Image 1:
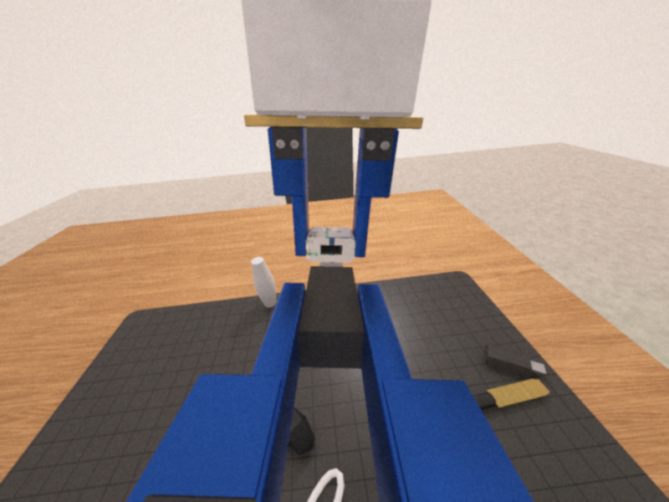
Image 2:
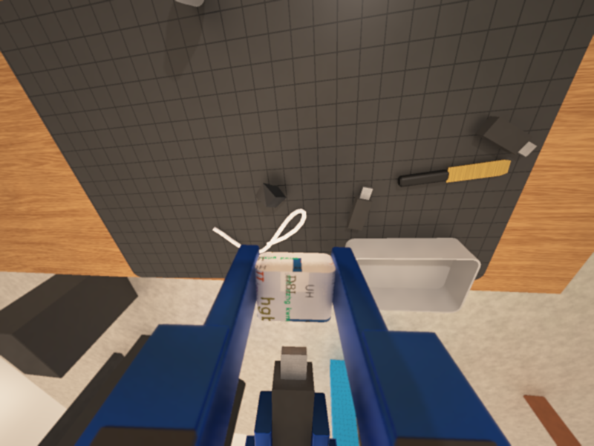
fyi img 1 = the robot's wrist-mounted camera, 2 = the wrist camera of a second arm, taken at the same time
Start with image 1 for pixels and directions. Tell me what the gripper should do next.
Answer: It's lined up and straight, so push it straight in.

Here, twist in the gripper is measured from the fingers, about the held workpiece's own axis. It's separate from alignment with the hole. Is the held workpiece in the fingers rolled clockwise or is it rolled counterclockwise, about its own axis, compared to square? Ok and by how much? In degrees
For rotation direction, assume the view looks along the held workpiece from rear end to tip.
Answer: 0°

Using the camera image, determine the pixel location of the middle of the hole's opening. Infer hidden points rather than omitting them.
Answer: [331, 249]

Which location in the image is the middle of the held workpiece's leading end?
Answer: [331, 266]

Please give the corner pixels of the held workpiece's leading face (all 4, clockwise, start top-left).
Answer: [320, 262], [342, 262], [341, 270], [320, 269]

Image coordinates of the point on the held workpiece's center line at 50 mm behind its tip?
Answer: [330, 319]

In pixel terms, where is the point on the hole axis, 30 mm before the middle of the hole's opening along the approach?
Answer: [331, 269]

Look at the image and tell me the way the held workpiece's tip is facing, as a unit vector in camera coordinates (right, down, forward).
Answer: [0.02, -0.40, 0.92]

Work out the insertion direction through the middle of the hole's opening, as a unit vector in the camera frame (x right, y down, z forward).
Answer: [0.02, -0.40, 0.92]

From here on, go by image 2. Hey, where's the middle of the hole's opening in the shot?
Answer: [295, 308]

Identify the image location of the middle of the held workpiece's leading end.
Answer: [294, 350]

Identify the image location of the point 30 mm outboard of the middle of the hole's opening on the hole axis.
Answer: [293, 355]

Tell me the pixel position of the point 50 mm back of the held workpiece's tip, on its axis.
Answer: [292, 415]

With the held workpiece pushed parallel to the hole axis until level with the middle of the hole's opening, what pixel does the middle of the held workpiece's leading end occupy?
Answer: [295, 308]

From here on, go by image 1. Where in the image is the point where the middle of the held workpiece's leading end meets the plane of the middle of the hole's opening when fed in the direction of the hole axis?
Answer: [331, 249]

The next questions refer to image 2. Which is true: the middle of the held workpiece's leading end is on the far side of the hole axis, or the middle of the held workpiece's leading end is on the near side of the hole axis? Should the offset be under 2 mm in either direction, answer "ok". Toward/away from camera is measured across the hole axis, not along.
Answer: ok

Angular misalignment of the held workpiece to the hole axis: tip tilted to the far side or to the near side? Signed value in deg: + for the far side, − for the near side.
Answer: 0
